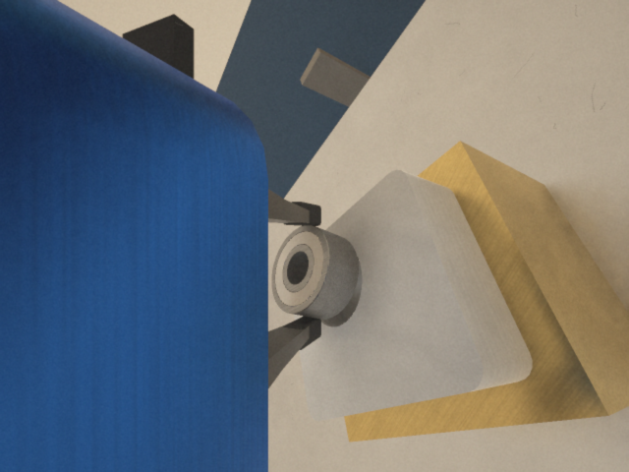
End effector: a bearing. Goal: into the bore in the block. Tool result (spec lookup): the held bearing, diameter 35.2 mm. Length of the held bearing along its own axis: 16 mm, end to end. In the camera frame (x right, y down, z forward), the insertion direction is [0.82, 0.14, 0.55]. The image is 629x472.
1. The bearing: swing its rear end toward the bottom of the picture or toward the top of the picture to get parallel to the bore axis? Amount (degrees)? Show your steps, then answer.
Leading end at (326, 276)
10 mm back along its center line: (308, 270)
If it were straight, that would be at (306, 274)
The difference has a component of 3.4 px toward the top of the picture
At about 2.52 px/mm, that's 3.4 / 2.52 = 1.3 mm
Its rear end leans asin(1.3 / 10) = 7° that way, so its leading end points toward the bottom of the picture
=> 7 degrees down
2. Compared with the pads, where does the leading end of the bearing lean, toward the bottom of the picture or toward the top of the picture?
Down
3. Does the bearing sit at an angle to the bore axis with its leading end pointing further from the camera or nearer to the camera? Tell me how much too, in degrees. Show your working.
If it were straight, the bearing would be seen about 54° from end-on
It's seen about 48° from end-on
Its rear end leans 54 - 48 = 6° nearer to the camera, so its leading end points further from the camera
=> 6 degrees further
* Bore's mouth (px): (332, 282)
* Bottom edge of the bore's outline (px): (329, 325)
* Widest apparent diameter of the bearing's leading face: 85 px
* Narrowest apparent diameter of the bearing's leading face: 56 px
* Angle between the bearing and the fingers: 30 degrees
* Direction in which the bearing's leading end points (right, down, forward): [0.74, 0.28, 0.61]
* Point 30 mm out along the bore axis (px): (268, 276)
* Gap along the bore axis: 3.1 mm
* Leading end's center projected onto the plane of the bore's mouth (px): (332, 276)
